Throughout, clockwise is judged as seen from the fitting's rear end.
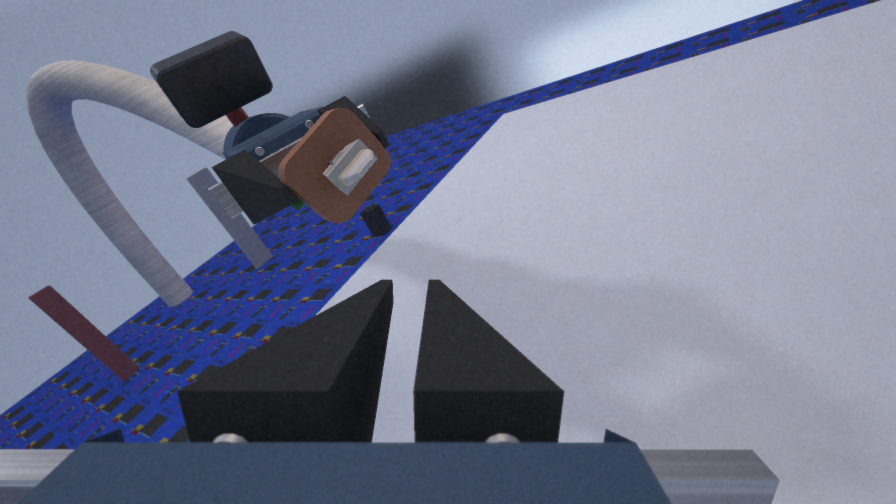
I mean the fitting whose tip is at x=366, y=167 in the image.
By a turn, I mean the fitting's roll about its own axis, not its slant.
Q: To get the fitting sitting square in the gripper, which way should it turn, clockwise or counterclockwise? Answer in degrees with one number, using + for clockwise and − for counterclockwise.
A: -17
